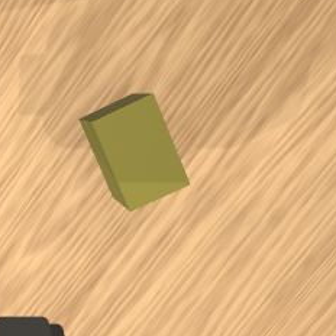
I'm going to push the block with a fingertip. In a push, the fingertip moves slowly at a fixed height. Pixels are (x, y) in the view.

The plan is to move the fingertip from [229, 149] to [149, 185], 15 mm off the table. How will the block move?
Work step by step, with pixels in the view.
In the view, it goes mostly left.
The center of mass is at [131, 149].
The push's line passes below the center of mass.
Pushing left, below the center of mass, turns it clockwise.
Answer: It slides, and turns clockwise by about 55° (seen from above).
